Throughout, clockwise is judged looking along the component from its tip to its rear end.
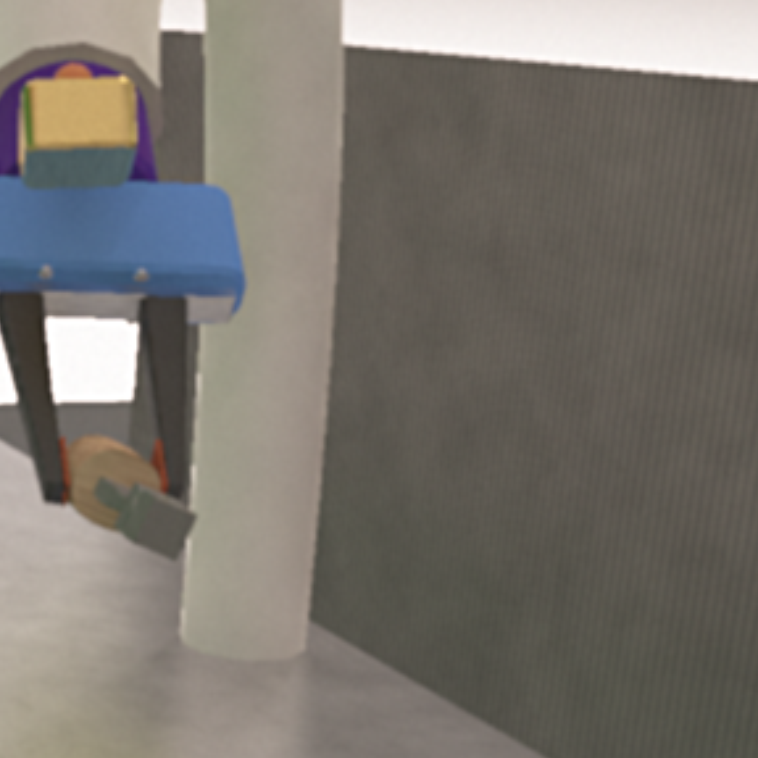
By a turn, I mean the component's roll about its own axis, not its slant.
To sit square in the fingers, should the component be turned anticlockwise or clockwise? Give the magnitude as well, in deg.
anticlockwise, 22°
